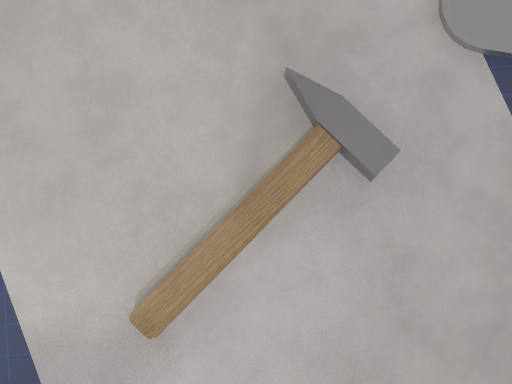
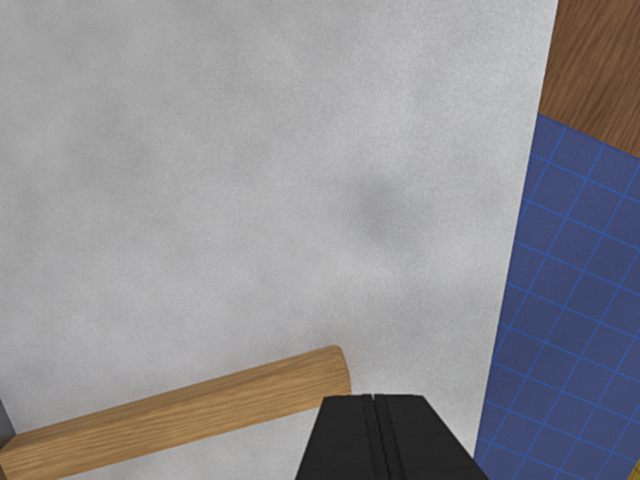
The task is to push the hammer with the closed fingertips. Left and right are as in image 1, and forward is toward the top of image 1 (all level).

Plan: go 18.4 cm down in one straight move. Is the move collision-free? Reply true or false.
true
